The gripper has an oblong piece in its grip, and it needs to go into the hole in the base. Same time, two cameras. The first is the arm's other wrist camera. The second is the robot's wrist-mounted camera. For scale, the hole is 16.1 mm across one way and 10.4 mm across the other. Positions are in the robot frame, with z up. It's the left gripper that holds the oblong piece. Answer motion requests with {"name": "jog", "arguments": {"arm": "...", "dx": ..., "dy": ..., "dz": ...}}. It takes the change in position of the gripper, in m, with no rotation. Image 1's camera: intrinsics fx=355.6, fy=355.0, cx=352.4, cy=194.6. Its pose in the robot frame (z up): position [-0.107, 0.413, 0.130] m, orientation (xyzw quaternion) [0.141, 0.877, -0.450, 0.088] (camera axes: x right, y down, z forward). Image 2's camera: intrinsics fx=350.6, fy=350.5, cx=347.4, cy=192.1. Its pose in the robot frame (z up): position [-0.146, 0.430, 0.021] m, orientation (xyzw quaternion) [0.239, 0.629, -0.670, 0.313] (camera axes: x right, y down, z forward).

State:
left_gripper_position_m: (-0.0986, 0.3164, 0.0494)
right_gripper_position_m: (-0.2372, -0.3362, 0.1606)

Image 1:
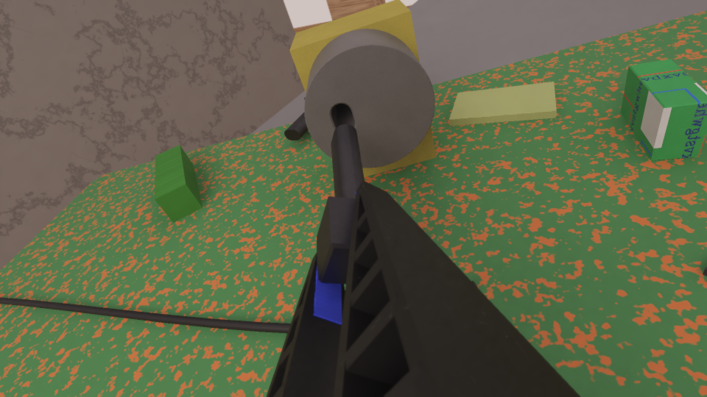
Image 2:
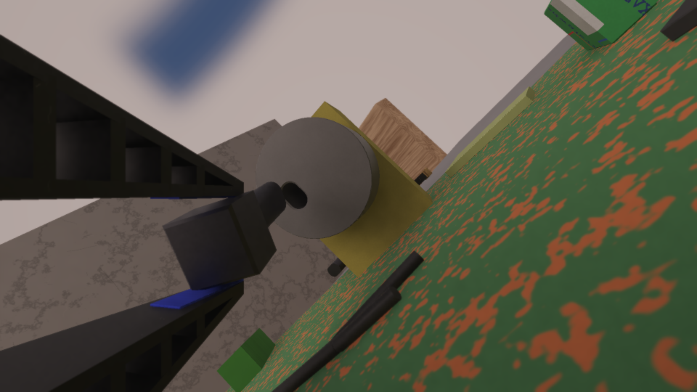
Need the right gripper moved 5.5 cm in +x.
{"name": "jog", "arguments": {"arm": "right", "dx": 0.0550, "dy": 0.0000, "dz": 0.0000}}
